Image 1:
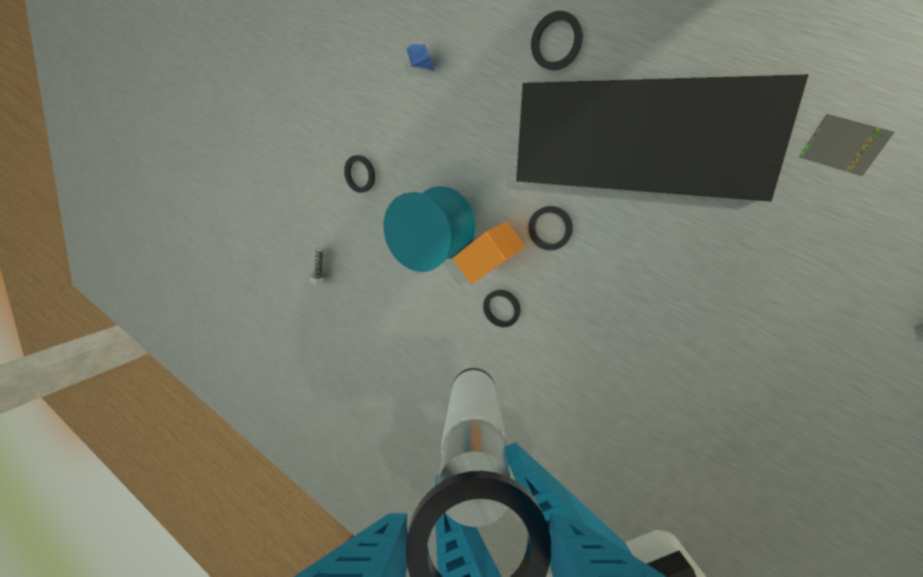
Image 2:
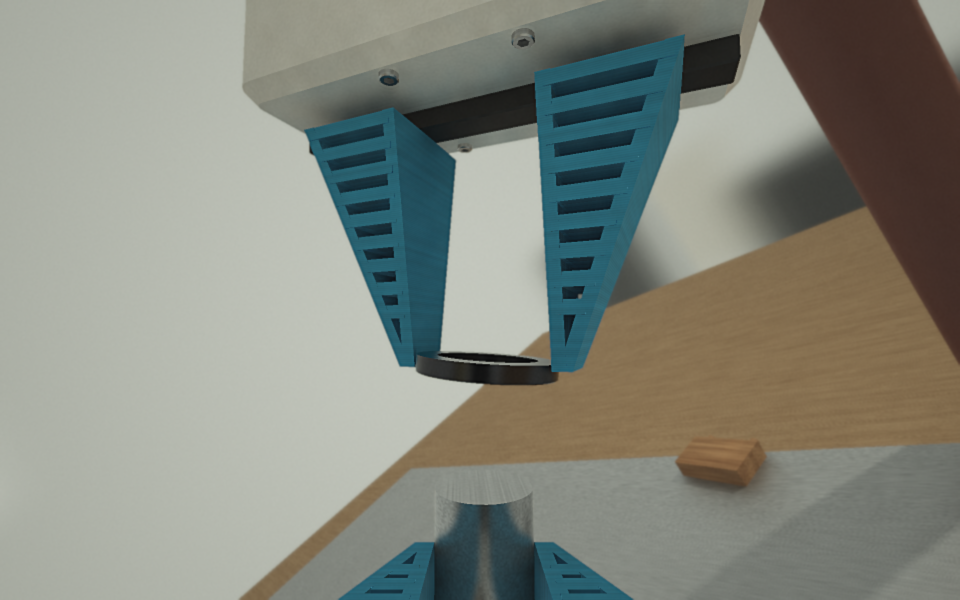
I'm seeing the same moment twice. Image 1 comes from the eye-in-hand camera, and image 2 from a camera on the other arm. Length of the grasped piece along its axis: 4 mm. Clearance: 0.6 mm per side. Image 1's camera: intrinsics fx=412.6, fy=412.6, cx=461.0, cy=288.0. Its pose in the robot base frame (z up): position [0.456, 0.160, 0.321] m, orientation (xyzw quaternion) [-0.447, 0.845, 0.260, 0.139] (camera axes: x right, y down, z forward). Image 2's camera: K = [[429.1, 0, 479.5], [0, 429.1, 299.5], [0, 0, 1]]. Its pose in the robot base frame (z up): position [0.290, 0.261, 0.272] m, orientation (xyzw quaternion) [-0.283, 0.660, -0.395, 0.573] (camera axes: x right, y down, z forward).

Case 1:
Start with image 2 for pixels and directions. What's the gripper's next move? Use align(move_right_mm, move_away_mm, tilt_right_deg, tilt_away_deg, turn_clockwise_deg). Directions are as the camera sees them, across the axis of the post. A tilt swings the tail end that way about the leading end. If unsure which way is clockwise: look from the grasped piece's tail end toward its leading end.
align(-0.8, -0.4, -4, 1, 0)
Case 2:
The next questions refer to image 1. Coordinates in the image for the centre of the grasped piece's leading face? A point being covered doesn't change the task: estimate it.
(477, 539)
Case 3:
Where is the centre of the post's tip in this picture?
(474, 489)
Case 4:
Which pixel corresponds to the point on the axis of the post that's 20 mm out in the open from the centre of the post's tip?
(475, 525)
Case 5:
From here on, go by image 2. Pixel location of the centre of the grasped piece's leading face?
(486, 374)
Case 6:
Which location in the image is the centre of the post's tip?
(483, 485)
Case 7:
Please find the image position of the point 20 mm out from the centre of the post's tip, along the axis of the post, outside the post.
(483, 404)
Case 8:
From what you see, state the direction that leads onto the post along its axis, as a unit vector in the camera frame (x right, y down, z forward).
[0.00, 1.00, -0.08]
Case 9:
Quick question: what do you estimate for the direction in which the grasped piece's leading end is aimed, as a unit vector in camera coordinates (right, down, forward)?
[-0.06, 1.00, -0.05]
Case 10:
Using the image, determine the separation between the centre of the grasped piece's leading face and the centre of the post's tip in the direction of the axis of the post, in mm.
28 mm
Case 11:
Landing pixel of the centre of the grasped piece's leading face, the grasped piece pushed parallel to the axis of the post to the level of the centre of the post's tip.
(487, 484)
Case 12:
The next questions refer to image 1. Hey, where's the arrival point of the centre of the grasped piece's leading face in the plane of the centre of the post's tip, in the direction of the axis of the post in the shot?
(476, 487)
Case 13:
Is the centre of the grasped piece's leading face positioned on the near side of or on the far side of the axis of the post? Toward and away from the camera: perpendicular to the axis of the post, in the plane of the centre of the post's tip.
Near side
